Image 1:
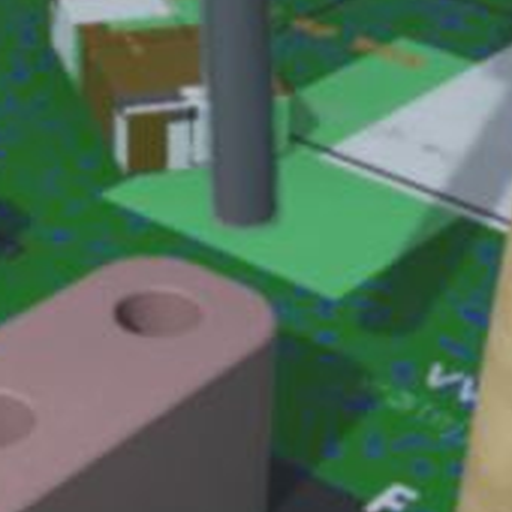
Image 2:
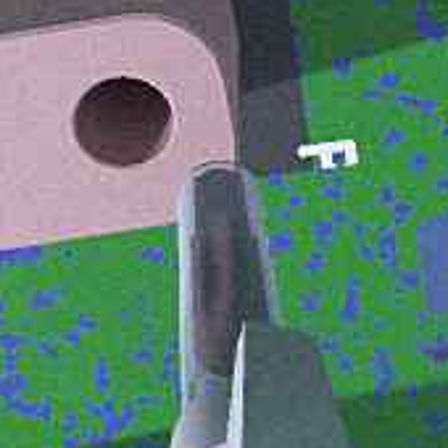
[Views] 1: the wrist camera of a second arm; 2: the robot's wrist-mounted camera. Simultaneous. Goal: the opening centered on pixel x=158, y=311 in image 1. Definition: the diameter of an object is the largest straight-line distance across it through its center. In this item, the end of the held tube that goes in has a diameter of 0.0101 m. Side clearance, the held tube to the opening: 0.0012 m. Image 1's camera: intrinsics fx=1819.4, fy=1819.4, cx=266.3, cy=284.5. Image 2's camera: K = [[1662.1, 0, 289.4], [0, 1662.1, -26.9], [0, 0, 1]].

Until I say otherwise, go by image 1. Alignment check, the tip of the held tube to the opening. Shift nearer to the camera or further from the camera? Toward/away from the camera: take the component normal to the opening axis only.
Nearer

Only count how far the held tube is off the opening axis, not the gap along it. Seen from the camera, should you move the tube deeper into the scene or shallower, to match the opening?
Shallower

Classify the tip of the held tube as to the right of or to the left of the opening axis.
Right

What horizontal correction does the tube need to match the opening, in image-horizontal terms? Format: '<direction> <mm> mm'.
left 11.8 mm

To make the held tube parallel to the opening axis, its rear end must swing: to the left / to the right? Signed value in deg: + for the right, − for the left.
4.9

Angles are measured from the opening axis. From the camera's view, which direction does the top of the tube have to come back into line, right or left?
Right

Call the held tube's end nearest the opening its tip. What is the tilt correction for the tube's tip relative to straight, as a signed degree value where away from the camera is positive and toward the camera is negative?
+8.4°

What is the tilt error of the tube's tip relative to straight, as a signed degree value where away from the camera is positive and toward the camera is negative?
-8.4°

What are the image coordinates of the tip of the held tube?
(246, 222)

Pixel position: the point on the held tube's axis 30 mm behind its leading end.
(235, 10)

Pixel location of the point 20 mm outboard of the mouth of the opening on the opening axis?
(160, 185)

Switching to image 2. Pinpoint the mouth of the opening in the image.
(124, 123)

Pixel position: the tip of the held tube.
(219, 198)

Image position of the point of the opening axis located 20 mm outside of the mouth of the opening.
(114, 198)

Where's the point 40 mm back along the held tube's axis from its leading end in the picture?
(232, 330)

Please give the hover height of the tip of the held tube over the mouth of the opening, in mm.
12.0 mm

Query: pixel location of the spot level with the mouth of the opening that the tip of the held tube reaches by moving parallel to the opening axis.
(219, 153)

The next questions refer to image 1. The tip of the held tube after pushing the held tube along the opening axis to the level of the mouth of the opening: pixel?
(242, 295)

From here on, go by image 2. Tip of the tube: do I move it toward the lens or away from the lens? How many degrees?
Toward the lens, 9.6°

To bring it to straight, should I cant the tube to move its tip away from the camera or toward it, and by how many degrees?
Tip toward the camera, 9.6°
